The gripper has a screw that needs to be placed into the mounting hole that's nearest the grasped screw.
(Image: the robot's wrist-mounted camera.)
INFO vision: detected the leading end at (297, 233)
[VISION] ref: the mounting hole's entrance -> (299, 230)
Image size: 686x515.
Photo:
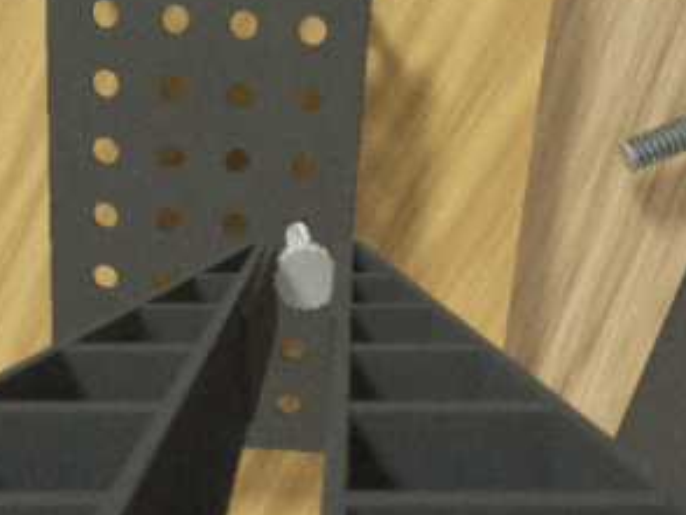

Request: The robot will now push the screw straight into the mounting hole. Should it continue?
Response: Not yet. Tilt the screw's tail end 5 degrees to the left, pivoting on its leading end. Move the screw 3 mm toward the bottom of the picture. Then guide it straight in.
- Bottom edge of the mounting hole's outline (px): (299, 242)
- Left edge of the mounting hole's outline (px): (286, 230)
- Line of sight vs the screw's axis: 15 degrees
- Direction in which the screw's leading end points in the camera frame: [-0.12, -0.27, 0.96]
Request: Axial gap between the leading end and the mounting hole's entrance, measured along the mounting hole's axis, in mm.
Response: Unclear from nearly end-on: about 13 to 35 mm. A look from the side would help.
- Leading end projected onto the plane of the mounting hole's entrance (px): (300, 216)
